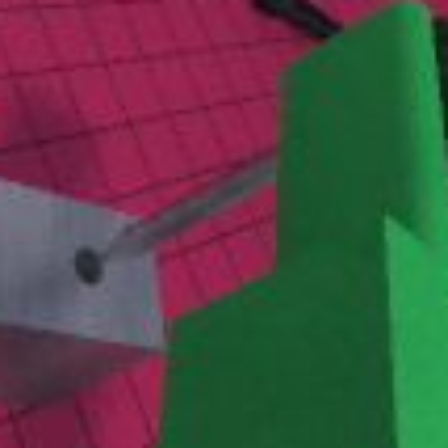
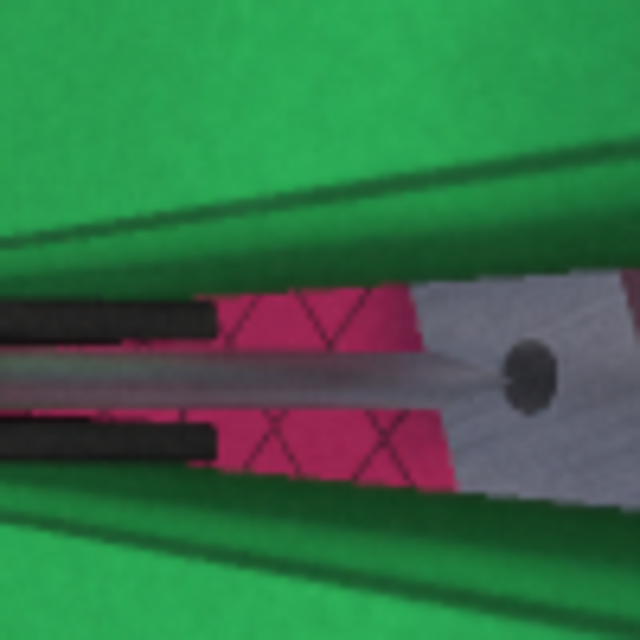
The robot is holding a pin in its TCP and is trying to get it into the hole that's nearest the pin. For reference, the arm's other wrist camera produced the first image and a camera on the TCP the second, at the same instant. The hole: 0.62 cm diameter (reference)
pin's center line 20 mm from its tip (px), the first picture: (188, 211)
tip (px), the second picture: (508, 381)
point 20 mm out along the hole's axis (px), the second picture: (319, 374)
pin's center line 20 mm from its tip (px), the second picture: (296, 380)
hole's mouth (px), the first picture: (88, 266)
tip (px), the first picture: (97, 261)
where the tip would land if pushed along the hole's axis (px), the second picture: (534, 381)
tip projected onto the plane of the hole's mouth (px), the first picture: (86, 267)
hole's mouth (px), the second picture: (529, 377)
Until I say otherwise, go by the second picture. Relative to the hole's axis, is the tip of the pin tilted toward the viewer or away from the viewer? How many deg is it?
0.0°
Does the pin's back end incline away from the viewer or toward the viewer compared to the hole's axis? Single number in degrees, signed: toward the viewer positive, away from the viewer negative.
0.0
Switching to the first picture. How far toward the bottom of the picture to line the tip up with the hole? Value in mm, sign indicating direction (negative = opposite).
-0.1
